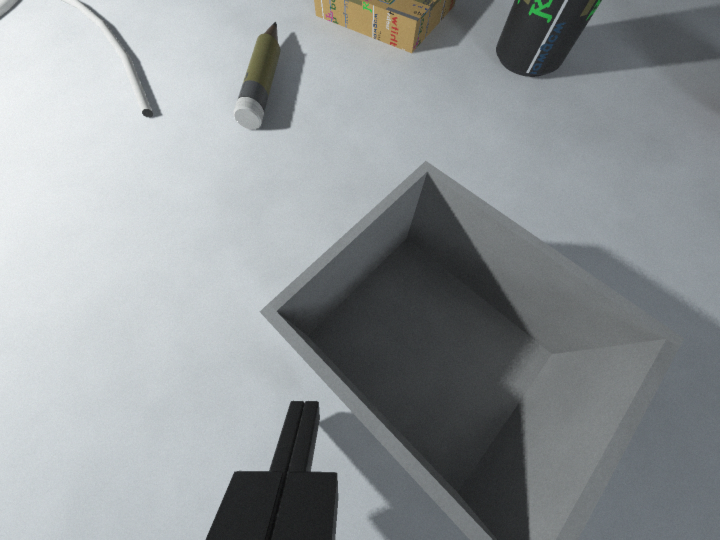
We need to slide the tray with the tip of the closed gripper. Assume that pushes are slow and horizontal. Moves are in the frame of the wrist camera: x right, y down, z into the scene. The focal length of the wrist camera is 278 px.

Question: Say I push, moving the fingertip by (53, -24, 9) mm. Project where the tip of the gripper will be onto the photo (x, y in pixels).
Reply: (419, 350)

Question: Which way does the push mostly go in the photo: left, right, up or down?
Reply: right

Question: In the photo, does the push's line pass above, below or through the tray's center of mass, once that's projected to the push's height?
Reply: Through it

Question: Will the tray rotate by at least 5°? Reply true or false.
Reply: false

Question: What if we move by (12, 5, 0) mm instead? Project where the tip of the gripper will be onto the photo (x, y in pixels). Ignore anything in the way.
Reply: (333, 417)

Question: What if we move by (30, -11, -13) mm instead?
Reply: (373, 396)

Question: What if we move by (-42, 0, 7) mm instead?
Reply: (221, 401)
